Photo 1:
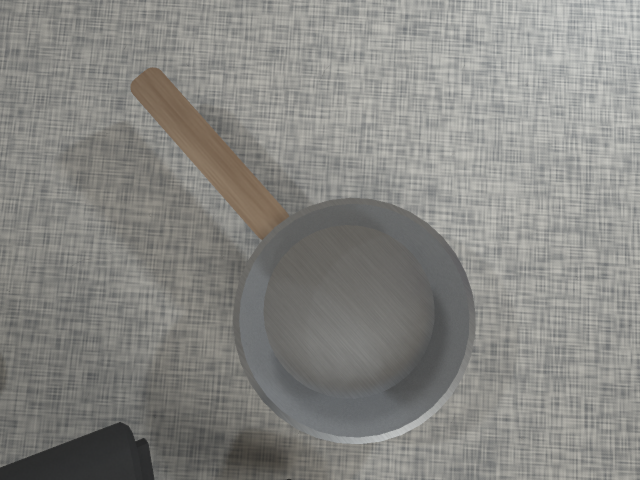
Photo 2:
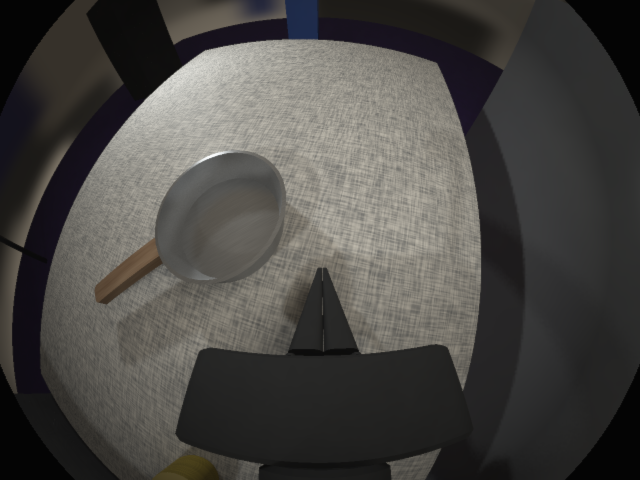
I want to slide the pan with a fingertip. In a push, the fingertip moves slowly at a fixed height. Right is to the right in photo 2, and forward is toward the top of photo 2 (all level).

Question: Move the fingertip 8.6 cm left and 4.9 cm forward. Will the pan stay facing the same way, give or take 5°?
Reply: No

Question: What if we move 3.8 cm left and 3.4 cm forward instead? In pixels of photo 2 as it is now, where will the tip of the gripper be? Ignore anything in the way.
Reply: [278, 235]

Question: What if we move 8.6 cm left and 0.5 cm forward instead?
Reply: [224, 266]

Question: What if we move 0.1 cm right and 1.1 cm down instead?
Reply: [323, 276]
